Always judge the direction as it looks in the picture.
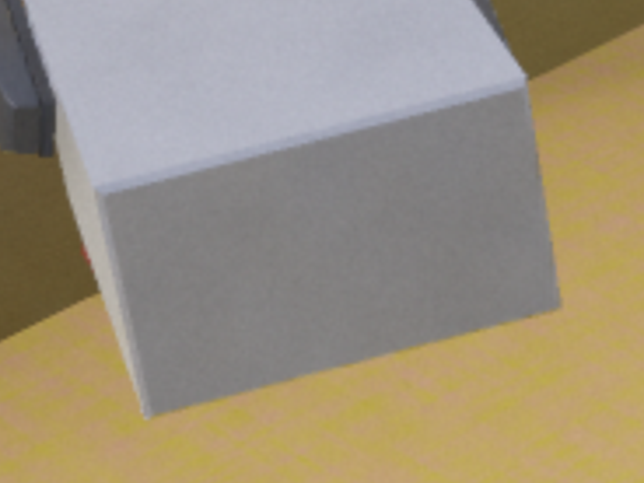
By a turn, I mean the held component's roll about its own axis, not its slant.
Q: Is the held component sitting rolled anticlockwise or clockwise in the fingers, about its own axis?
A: anticlockwise
